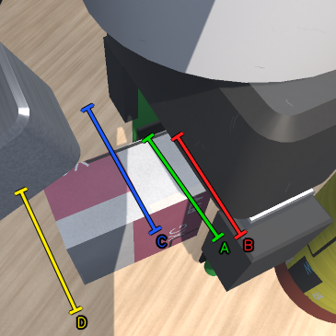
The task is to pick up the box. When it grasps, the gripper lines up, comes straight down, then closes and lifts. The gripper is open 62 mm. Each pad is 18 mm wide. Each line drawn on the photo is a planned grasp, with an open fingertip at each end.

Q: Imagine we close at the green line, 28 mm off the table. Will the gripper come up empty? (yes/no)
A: no
